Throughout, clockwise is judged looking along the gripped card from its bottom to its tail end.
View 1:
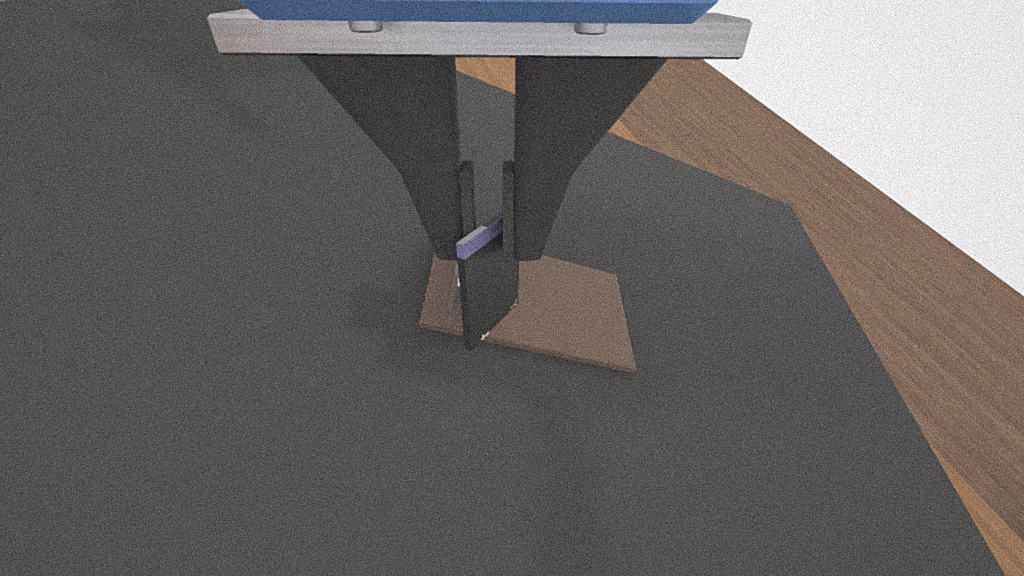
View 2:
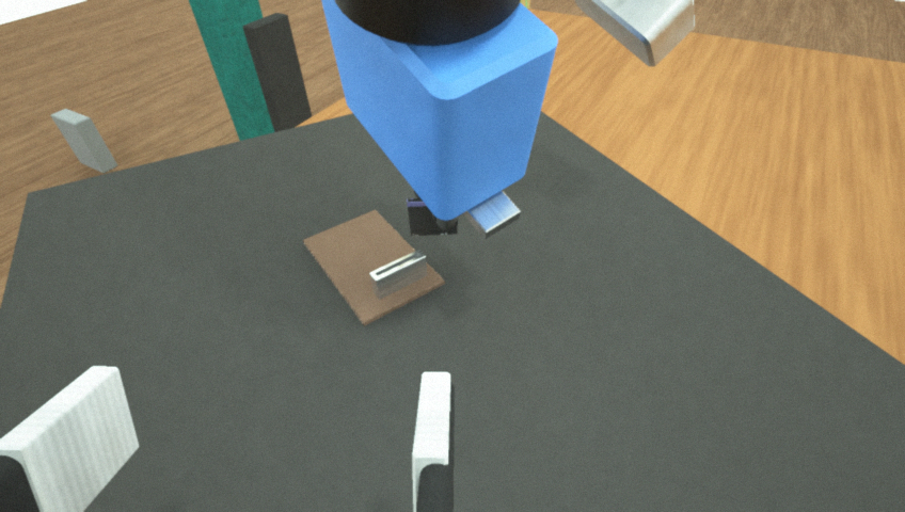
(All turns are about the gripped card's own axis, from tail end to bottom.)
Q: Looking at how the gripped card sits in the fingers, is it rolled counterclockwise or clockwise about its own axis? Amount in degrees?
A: Counterclockwise, 32 degrees
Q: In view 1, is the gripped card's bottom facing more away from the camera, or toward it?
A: Away
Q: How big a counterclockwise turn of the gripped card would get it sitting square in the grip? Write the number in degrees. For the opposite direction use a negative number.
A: -32
